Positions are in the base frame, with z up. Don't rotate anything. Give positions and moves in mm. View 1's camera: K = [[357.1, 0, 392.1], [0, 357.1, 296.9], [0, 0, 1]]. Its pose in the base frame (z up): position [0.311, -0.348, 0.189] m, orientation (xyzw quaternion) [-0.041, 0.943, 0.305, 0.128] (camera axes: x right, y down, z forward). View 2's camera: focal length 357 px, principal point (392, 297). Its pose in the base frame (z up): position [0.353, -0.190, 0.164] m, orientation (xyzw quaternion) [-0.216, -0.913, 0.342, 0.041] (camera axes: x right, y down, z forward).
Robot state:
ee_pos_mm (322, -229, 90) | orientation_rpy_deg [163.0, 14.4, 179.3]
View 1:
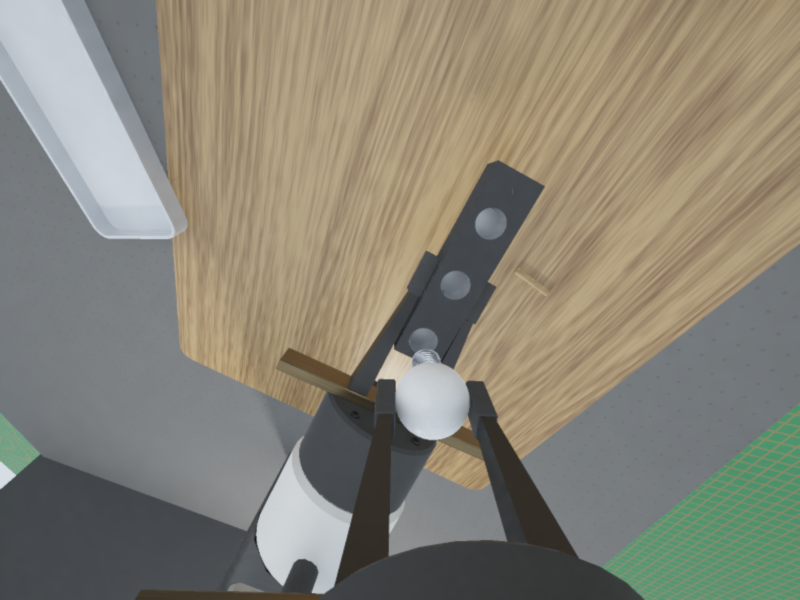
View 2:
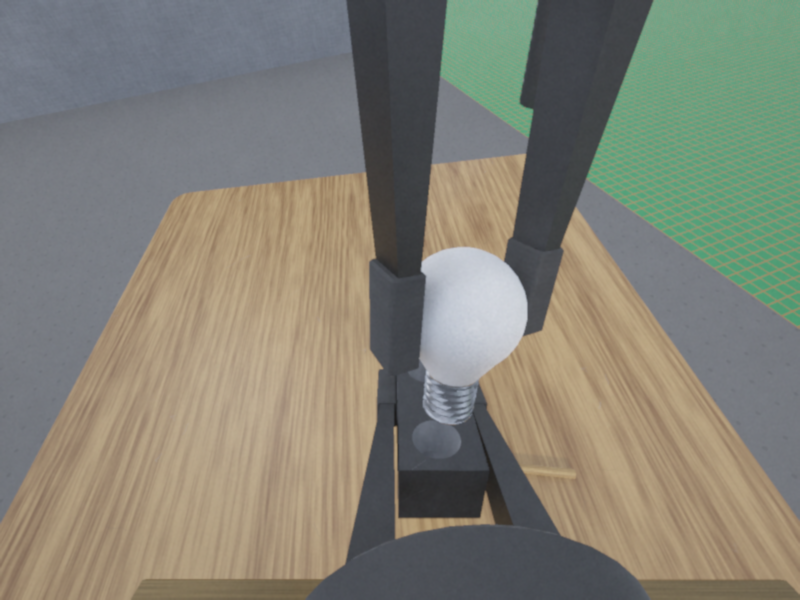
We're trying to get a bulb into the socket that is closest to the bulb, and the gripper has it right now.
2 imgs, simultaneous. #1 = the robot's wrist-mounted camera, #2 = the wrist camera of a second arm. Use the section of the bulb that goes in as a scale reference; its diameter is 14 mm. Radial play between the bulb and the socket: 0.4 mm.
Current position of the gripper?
(322, -229, 90)
